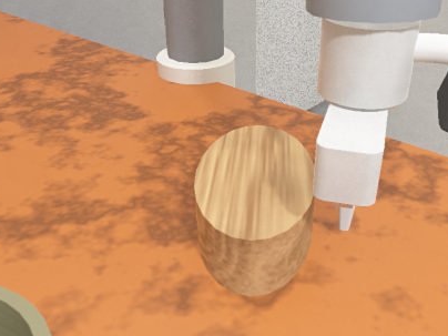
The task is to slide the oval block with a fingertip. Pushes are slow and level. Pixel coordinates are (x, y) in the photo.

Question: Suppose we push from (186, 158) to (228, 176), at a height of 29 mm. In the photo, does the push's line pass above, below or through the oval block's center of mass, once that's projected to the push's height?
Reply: Through it

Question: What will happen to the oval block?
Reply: It slides along with almost no turn.
